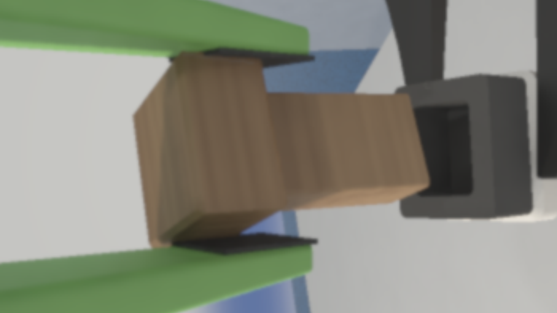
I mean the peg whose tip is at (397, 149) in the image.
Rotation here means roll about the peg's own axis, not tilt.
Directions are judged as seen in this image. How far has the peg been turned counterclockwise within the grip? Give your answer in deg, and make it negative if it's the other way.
18

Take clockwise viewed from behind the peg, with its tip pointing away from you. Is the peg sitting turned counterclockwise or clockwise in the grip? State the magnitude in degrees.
Counterclockwise, 18 deg

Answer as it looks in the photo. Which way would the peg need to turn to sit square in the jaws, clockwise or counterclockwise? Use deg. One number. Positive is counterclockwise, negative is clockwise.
-18

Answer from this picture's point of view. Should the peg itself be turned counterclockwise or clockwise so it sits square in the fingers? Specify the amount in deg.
Clockwise, 18 deg
